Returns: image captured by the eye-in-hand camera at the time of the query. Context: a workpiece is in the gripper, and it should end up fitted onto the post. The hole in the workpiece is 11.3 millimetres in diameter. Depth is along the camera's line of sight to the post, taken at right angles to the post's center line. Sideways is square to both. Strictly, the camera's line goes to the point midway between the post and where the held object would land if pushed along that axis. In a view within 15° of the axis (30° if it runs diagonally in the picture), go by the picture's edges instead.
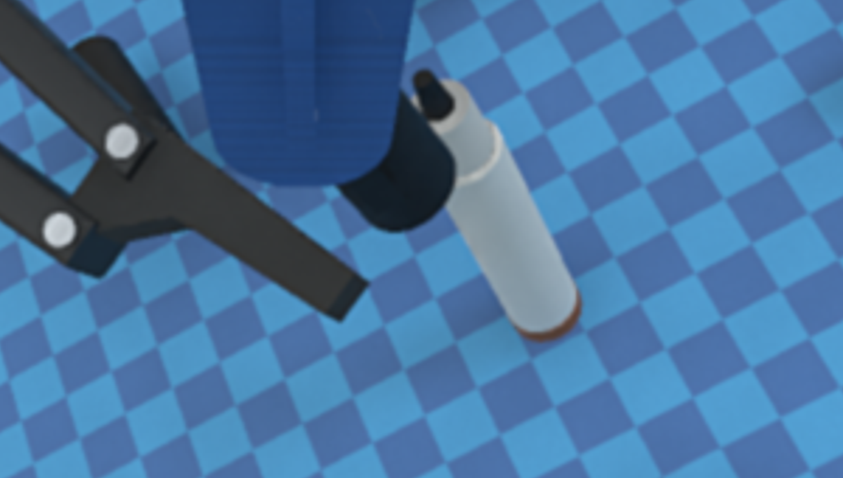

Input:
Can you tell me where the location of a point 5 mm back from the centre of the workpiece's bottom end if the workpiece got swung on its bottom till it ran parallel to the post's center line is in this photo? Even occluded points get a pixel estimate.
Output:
[395, 164]

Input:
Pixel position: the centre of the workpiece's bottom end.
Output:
[408, 185]

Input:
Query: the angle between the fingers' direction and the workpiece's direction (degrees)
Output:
28 deg

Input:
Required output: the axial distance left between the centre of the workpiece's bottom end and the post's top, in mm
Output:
7.3 mm

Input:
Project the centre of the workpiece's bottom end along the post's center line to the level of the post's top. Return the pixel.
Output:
[426, 215]

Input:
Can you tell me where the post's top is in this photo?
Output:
[422, 77]

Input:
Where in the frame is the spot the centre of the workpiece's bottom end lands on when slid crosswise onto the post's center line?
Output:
[405, 45]

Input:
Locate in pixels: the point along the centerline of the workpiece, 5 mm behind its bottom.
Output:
[391, 166]

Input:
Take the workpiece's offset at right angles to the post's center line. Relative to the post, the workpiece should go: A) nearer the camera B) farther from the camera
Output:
B

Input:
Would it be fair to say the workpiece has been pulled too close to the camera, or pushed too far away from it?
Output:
pulled
